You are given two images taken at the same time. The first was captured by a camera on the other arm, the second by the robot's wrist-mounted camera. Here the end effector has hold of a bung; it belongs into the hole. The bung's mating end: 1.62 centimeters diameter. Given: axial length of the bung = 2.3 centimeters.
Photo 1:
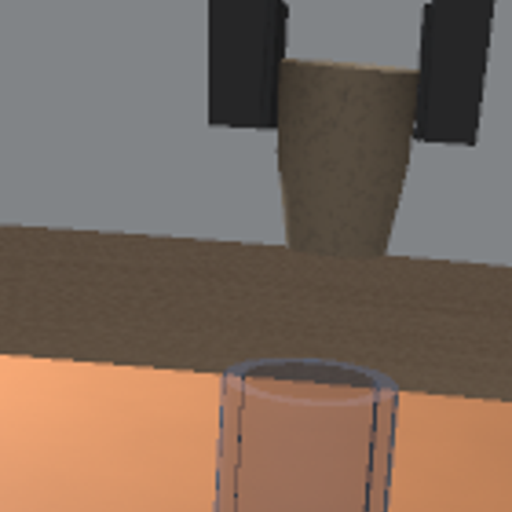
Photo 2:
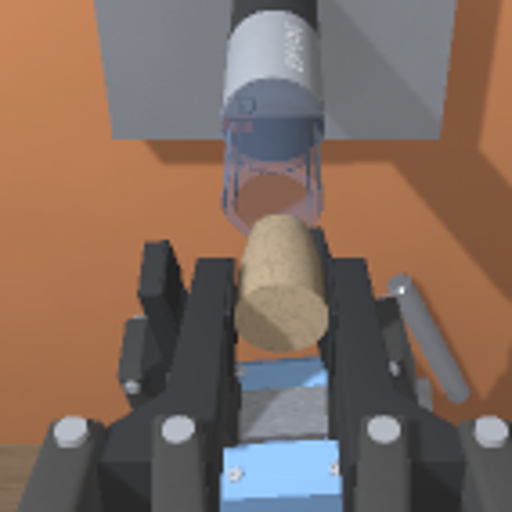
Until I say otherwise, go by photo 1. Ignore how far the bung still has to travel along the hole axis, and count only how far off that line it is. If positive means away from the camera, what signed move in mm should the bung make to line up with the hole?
-4 mm

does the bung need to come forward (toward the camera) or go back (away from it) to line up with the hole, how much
forward, 4 mm

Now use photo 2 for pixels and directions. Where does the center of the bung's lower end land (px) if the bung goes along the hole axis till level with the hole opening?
(280, 188)

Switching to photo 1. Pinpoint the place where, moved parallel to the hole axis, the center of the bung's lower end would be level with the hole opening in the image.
(327, 373)

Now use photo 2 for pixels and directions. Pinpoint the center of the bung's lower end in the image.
(280, 237)

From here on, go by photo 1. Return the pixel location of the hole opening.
(310, 380)

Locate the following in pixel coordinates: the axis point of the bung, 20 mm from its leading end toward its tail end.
(348, 87)

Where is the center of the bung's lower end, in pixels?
(336, 249)

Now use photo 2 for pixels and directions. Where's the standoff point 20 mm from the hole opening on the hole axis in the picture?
(271, 268)

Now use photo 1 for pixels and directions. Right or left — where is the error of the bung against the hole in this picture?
Right

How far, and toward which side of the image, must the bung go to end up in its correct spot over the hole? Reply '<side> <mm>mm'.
left 2mm

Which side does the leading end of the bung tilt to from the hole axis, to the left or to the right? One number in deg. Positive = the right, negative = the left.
0

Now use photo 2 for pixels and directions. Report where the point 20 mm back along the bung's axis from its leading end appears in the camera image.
(281, 308)

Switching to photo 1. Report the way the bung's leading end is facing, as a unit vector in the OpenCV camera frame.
[-0.05, 0.96, 0.29]

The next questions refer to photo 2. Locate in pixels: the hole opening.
(272, 204)
